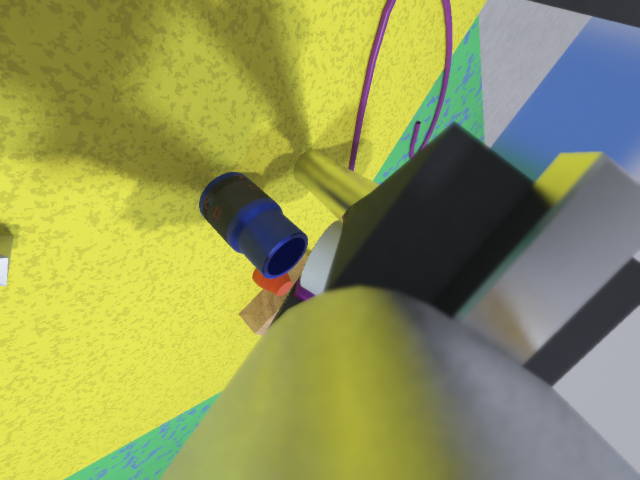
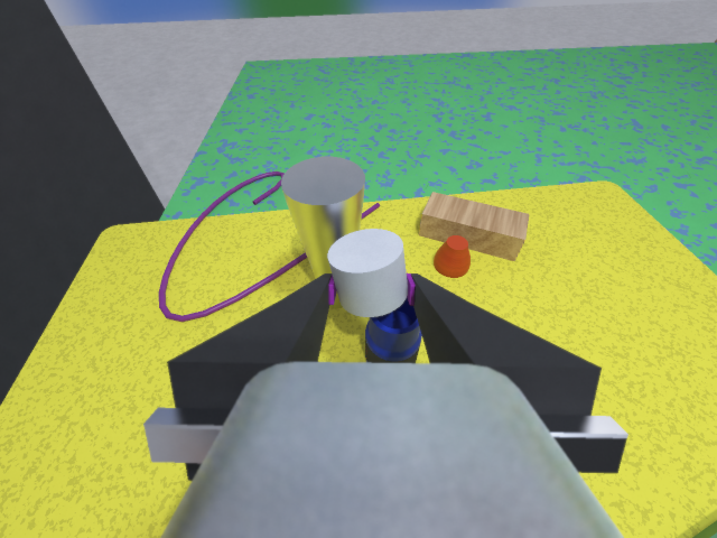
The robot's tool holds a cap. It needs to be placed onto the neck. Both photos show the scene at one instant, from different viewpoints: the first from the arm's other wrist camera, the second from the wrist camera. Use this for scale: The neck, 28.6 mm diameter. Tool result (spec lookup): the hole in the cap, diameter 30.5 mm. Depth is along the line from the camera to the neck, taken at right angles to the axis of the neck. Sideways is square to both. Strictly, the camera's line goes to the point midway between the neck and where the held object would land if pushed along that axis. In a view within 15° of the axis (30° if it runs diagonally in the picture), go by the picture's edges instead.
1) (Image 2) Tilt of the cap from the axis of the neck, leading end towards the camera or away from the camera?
Towards
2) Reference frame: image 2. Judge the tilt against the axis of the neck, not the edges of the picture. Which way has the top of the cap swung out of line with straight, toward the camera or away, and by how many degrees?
Away from the camera, 11.0°
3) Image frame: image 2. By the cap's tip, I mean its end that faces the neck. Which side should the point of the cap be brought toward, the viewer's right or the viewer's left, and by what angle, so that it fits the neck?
The viewer's left, 10.1°
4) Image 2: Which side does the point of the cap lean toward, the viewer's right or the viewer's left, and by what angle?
The viewer's right, 10.1°
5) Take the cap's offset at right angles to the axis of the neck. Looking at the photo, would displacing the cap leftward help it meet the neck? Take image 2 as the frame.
No
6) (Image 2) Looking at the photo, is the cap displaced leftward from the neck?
Yes
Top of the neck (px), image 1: (287, 256)
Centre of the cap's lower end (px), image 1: (321, 253)
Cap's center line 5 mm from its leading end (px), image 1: (330, 258)
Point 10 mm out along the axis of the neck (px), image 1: (300, 270)
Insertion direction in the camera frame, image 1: [-0.68, -0.59, 0.44]
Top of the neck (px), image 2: (396, 309)
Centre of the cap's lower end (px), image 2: (373, 292)
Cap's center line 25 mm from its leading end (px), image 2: (365, 251)
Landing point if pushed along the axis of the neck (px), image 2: (372, 307)
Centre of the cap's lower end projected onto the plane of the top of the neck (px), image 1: (302, 236)
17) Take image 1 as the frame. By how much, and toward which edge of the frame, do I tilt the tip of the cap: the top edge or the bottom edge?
12.3° toward the top edge
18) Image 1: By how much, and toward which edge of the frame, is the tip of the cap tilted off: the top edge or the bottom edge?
12.3° toward the bottom edge
